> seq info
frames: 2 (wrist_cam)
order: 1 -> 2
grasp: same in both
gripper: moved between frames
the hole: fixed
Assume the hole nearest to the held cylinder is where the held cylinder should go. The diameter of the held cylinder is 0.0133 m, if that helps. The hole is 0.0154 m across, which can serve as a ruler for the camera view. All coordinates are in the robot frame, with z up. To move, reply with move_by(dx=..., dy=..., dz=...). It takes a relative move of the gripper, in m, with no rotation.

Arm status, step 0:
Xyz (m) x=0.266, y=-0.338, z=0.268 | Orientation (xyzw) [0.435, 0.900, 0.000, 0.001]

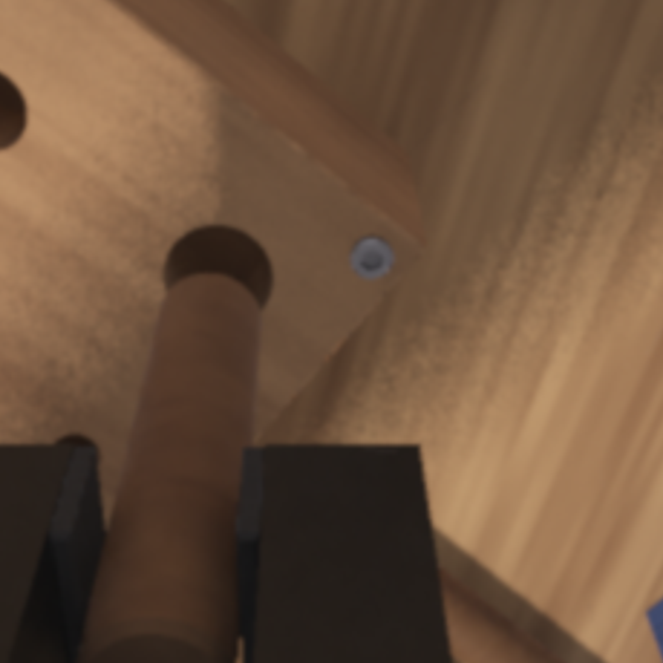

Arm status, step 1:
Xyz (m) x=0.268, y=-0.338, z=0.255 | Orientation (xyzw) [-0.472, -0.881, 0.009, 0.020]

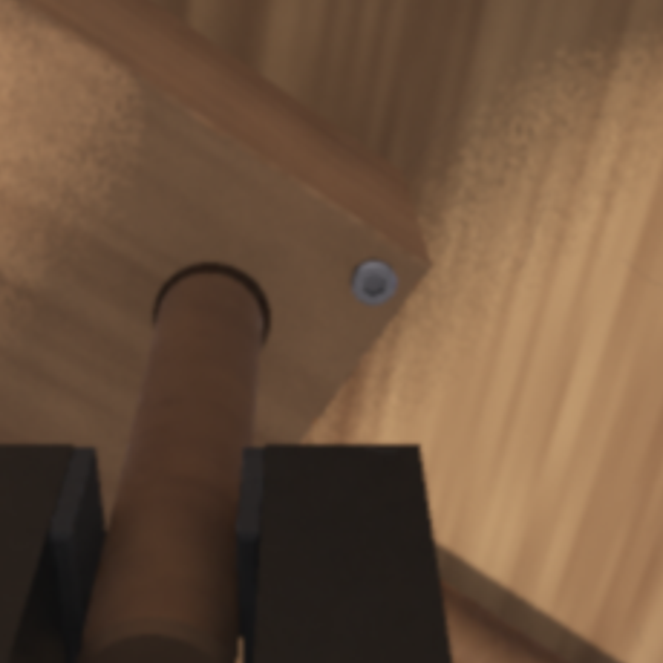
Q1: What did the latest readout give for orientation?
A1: [-0.472, -0.881, 0.009, 0.020]

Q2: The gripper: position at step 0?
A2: x=0.266, y=-0.338, z=0.268

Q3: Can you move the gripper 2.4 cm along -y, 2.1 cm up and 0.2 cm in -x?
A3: move_by(dx=-0.002, dy=-0.024, dz=0.021)
